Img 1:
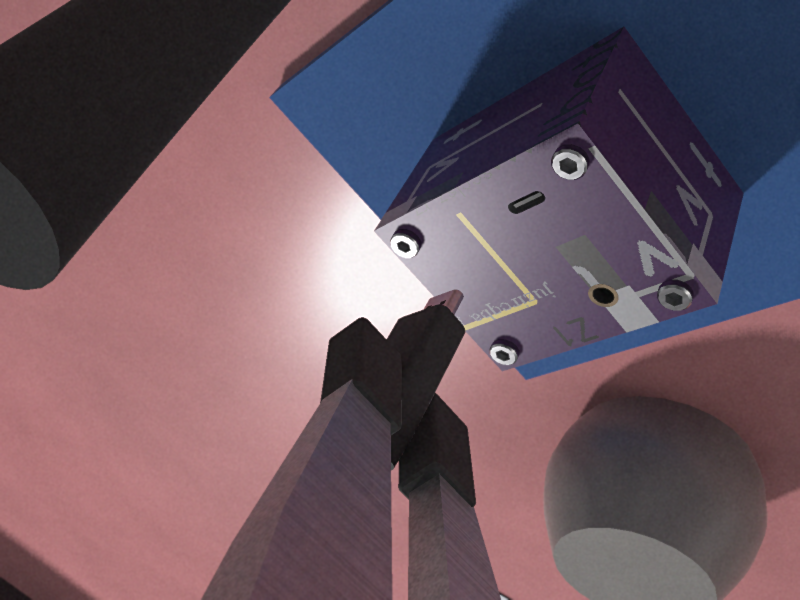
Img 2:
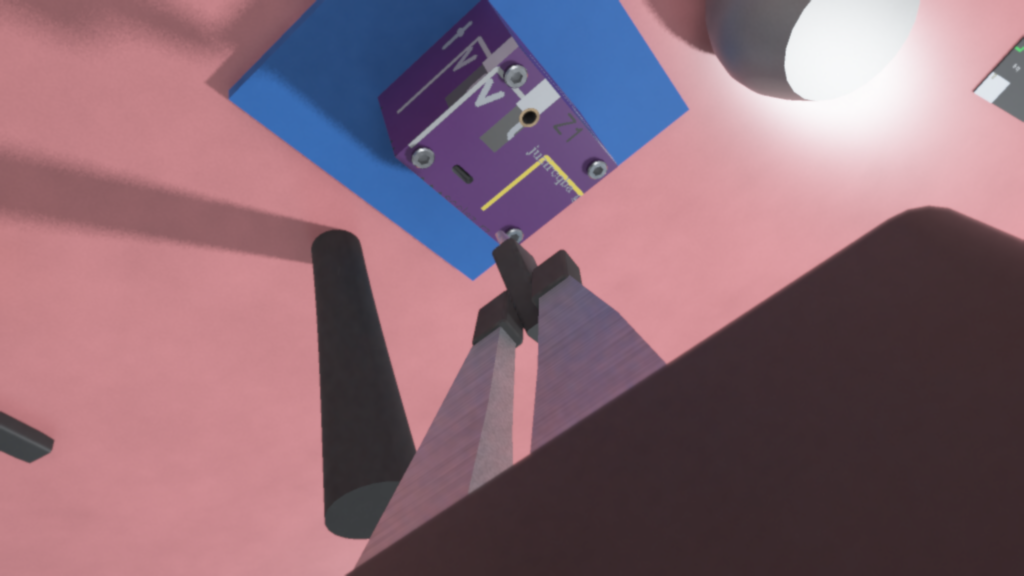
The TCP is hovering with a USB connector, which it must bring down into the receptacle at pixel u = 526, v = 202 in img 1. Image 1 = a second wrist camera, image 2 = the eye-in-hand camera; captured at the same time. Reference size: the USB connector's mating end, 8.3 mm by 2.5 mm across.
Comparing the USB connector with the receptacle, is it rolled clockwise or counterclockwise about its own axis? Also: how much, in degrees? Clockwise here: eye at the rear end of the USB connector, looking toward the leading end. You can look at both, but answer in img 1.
clockwise, 2 degrees
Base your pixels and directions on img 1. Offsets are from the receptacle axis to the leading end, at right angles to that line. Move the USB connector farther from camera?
No
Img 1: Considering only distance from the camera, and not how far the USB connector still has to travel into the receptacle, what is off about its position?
It is too far from the camera
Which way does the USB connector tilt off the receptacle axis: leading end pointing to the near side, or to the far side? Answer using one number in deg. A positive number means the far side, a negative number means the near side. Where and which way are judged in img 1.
-1
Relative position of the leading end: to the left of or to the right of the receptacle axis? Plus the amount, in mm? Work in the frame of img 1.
left, 5.2 mm
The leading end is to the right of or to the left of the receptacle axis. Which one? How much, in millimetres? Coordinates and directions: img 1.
left, 5.2 mm
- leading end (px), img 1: x=446, y=297
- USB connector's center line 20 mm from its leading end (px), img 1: x=403, y=377
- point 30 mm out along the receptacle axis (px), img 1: x=474, y=309
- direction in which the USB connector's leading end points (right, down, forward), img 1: [0.40, -0.67, 0.62]
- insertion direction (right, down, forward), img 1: [0.38, -0.67, 0.64]
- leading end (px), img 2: x=505, y=238
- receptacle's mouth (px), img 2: x=462, y=174
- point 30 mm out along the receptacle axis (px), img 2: x=488, y=236
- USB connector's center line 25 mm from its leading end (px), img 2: x=532, y=299
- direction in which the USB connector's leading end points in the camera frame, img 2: [-0.29, -0.68, 0.67]
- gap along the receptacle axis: 22.2 mm
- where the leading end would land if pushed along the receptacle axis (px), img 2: x=485, y=194
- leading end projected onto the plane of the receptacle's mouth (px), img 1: x=485, y=223
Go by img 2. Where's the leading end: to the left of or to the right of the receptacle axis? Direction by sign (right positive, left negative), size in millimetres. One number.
+4.0
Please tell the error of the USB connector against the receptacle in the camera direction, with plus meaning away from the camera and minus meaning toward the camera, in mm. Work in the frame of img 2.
+10.1 mm
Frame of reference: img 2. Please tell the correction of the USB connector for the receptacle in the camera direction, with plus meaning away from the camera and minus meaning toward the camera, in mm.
-10.1 mm
